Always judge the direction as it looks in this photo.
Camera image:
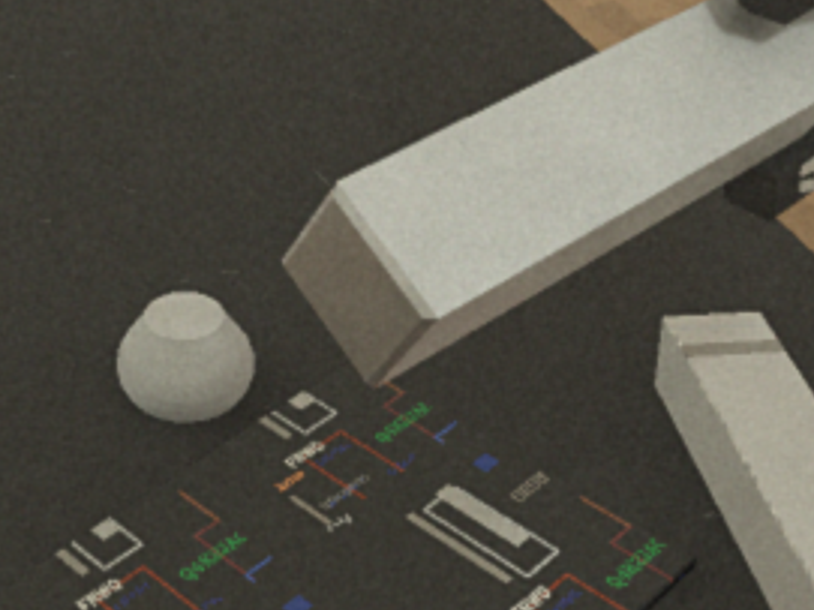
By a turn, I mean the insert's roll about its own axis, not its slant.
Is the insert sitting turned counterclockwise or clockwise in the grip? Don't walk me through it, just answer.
clockwise
